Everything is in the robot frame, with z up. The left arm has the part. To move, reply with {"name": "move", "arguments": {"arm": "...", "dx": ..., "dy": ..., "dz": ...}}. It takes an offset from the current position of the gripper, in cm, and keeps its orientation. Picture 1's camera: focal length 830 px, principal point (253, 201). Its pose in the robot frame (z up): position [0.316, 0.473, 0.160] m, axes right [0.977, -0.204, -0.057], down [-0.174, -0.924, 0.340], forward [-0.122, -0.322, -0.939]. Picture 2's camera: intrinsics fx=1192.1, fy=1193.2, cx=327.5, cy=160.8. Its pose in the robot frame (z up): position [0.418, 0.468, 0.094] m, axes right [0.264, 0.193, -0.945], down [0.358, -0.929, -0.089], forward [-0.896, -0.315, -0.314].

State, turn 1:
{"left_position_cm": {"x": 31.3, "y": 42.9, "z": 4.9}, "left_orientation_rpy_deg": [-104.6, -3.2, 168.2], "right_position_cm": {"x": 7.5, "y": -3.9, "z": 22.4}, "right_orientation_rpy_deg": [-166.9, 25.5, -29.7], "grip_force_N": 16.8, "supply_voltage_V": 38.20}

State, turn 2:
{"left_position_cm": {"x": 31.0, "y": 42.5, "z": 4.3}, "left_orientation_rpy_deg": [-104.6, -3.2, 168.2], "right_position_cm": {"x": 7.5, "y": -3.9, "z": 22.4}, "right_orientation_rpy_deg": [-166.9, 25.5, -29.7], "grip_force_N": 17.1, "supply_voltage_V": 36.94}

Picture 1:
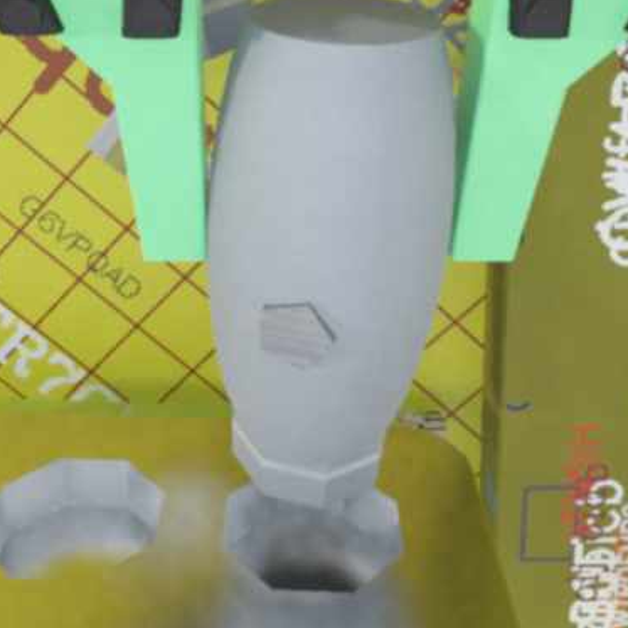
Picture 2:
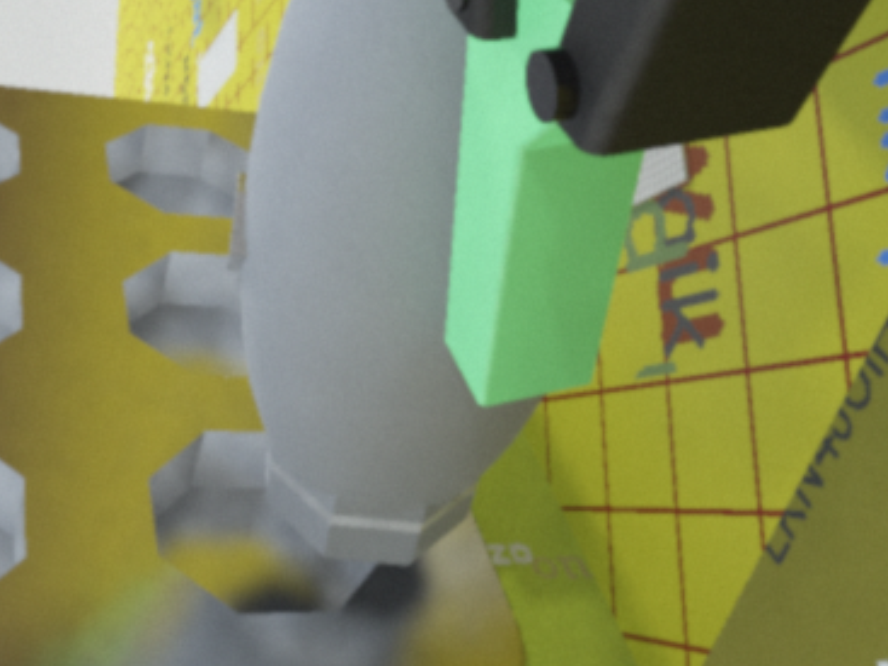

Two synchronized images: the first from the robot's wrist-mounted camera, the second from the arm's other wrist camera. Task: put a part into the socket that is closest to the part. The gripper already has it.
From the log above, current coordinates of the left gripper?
{"x": 31.0, "y": 42.5, "z": 4.3}
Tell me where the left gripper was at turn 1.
{"x": 31.3, "y": 42.9, "z": 4.9}
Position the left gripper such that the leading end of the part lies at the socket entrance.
{"name": "move", "arguments": {"arm": "left", "dx": 0.0, "dy": -0.5, "dz": 1.2}}
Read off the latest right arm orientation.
[-166.9, 25.5, -29.7]
